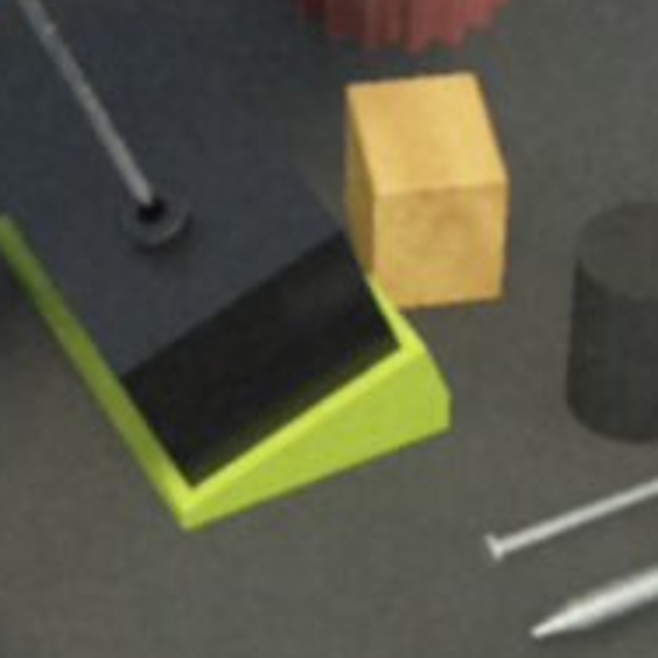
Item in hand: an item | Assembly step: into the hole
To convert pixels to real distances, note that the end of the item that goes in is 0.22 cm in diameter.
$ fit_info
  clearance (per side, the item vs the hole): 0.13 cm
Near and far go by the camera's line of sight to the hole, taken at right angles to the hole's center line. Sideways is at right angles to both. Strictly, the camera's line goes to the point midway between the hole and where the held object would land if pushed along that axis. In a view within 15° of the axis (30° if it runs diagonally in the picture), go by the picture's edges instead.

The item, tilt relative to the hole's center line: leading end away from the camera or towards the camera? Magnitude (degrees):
0.1° away

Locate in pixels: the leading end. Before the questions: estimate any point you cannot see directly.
[149, 205]

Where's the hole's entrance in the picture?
[151, 211]

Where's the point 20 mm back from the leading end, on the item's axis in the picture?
[97, 117]

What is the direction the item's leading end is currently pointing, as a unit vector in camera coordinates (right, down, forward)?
[0.24, 0.63, 0.74]

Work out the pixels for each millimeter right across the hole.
7.3

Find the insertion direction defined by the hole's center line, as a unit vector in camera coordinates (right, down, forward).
[0.24, 0.64, 0.74]

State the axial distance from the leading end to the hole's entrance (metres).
0.0027

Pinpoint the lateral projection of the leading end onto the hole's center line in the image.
[144, 200]

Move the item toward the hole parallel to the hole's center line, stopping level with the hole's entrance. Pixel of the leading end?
[156, 216]

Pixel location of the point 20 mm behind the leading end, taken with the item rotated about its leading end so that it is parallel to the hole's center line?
[97, 116]
